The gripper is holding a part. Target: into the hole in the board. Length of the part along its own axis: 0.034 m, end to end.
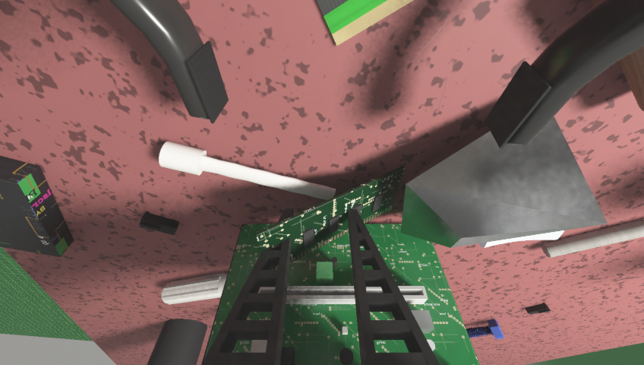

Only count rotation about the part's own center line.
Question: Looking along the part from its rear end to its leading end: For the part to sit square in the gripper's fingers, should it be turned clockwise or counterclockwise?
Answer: Clockwise
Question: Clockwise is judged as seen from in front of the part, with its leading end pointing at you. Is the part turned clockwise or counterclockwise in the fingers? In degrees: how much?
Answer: Clockwise, 31°
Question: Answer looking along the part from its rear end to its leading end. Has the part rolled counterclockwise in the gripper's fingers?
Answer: Yes
